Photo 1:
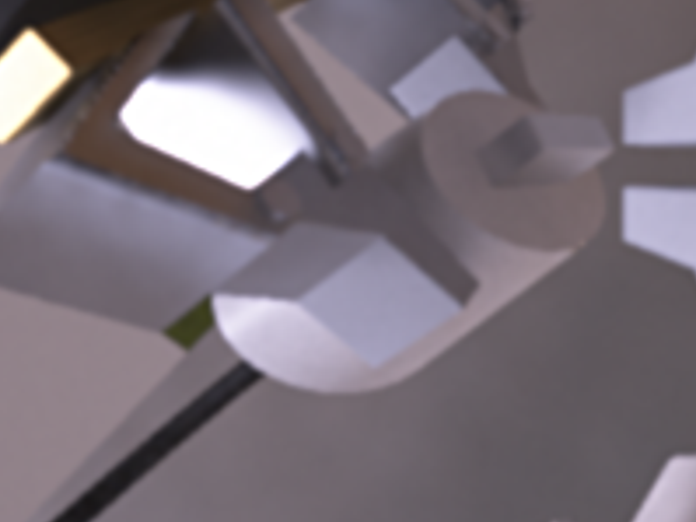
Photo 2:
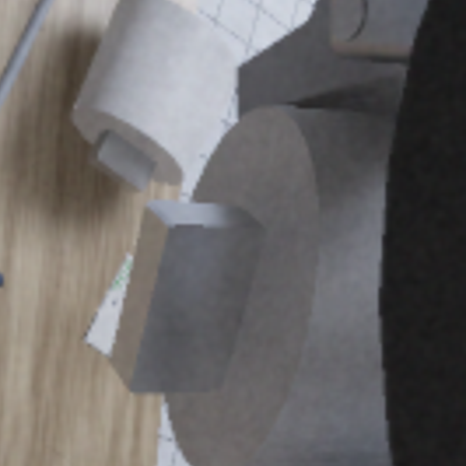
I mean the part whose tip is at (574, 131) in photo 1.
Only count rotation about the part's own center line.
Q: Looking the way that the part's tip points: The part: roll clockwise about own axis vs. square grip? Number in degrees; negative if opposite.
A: -28

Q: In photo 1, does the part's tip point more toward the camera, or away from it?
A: toward

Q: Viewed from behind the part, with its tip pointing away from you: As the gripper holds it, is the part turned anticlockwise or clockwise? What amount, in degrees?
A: anticlockwise, 28°

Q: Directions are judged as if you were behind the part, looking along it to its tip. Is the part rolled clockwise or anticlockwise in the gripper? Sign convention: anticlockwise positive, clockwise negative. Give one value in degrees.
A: 28

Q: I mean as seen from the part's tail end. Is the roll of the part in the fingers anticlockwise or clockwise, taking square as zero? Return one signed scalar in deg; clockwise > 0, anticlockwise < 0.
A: -28
